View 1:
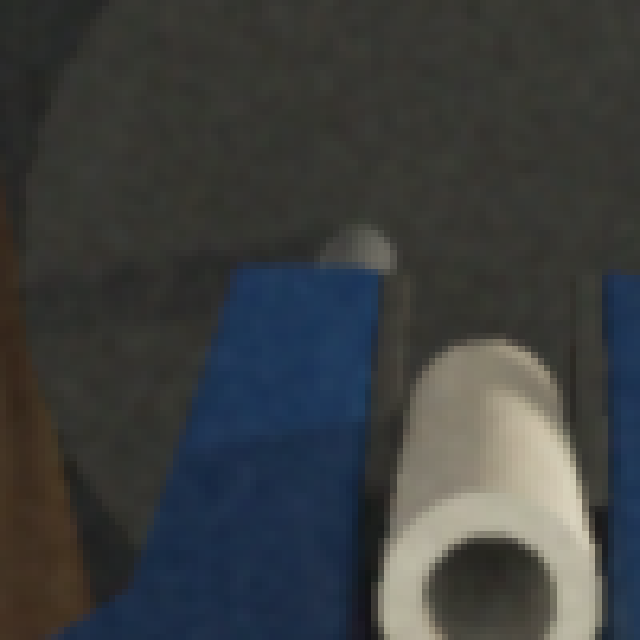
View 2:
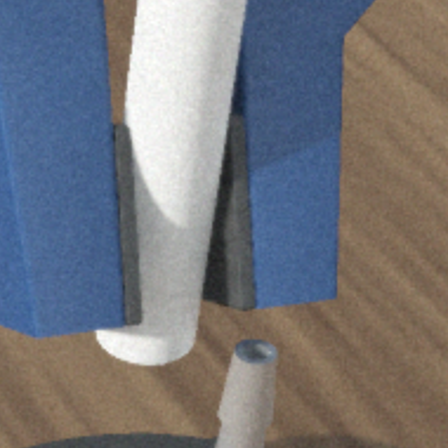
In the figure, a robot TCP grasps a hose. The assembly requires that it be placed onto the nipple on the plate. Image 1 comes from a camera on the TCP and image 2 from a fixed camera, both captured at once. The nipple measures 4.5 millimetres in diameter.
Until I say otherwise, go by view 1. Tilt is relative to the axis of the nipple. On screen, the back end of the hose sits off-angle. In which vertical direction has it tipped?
Up
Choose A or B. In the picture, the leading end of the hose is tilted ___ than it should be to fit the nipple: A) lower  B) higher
A
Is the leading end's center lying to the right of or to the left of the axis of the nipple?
Right
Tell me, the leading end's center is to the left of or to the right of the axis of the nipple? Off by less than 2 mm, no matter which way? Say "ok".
Right
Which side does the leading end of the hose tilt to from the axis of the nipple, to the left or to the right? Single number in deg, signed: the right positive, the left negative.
-1
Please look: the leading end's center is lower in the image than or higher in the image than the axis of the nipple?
Lower
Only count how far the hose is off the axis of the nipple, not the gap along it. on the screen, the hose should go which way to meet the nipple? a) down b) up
b
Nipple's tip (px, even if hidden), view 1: (326, 343)
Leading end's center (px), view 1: (485, 418)
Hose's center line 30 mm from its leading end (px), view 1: (489, 564)
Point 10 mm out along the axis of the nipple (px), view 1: (310, 382)
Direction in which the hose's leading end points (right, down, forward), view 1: [0.00, 0.04, 1.00]
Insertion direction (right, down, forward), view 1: [0.01, 0.01, 1.00]
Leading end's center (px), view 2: (145, 336)
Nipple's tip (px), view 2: (255, 351)
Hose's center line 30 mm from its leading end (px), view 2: (189, 22)
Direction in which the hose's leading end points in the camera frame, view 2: [-0.21, 0.86, 0.47]
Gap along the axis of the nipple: 0.3 mm
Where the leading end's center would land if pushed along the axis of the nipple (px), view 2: (144, 339)
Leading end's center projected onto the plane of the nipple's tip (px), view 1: (485, 417)
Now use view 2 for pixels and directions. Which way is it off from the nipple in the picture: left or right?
Left
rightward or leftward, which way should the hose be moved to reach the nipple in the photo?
rightward
